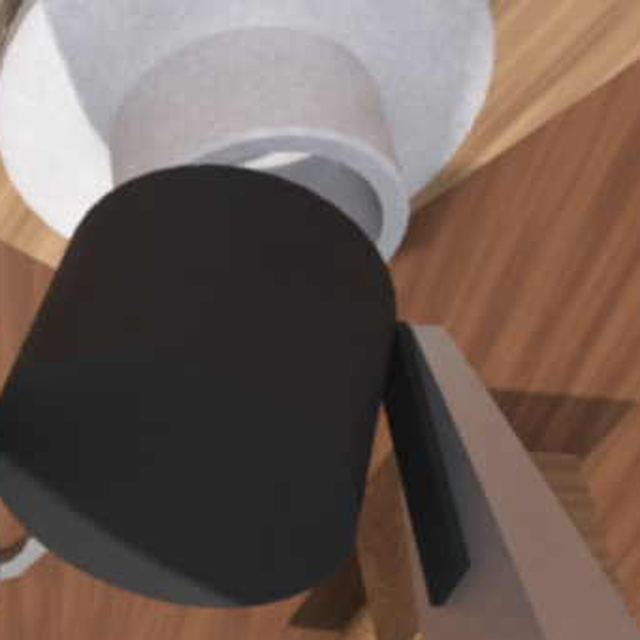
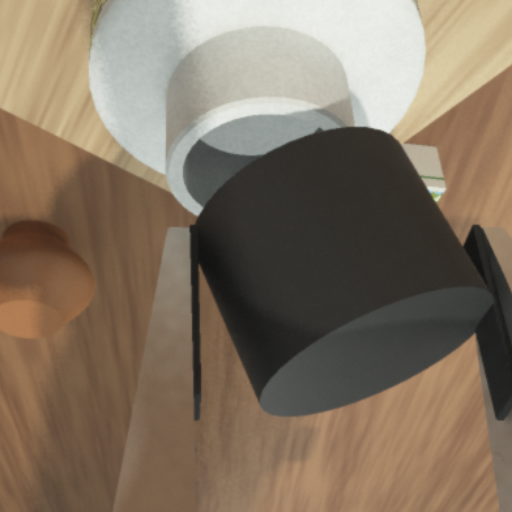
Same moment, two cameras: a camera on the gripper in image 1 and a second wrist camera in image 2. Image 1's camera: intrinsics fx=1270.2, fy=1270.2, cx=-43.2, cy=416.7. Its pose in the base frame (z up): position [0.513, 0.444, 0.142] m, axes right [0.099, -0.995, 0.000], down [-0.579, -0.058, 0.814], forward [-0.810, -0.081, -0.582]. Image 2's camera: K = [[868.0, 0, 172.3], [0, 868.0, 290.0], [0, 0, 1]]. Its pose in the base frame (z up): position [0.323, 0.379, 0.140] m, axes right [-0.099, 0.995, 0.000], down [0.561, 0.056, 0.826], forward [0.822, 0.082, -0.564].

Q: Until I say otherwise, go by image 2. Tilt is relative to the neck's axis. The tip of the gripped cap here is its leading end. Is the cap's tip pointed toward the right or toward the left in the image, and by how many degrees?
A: Toward the left, 19°
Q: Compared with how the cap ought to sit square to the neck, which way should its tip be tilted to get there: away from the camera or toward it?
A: Away from the camera
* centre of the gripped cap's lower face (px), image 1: (223, 300)
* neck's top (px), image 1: (262, 239)
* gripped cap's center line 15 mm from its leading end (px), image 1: (190, 404)
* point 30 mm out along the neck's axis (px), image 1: (309, 484)
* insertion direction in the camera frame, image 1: [0.00, -0.81, 0.58]
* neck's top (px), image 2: (262, 172)
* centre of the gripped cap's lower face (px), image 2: (297, 204)
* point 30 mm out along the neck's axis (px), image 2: (275, 341)
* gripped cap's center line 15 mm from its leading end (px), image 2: (341, 289)
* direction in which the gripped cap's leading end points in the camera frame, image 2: [-0.34, -0.83, 0.45]
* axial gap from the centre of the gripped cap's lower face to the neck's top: 7 mm
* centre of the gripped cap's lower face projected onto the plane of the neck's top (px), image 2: (293, 167)
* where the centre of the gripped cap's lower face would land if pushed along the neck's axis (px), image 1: (215, 247)
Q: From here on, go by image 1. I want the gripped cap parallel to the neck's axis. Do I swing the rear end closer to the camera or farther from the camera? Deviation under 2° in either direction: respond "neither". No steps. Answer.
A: farther
